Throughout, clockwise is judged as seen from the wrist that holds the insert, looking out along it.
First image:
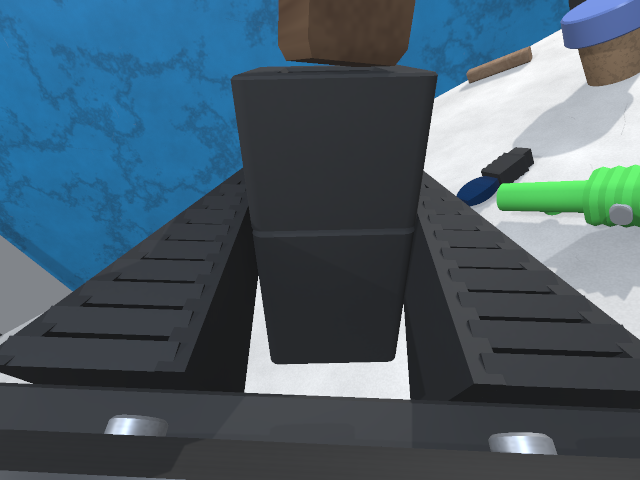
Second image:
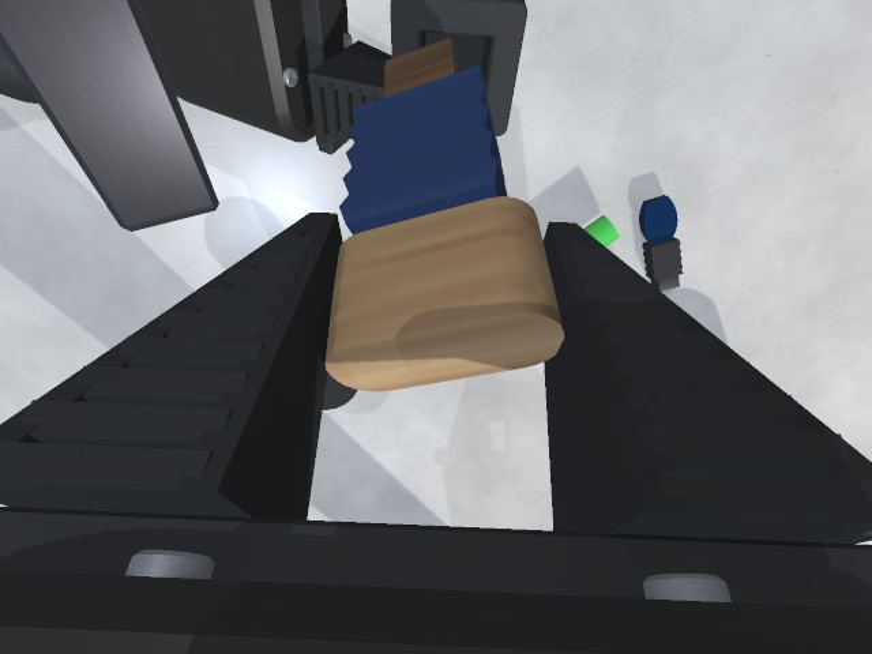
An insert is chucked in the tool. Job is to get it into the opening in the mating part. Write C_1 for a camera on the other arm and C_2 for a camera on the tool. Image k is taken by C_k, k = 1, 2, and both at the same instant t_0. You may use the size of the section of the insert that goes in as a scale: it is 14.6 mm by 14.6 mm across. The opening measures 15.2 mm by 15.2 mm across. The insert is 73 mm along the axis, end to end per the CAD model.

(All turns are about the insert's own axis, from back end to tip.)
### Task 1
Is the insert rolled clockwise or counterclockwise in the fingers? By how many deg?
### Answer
Counterclockwise, 19 deg
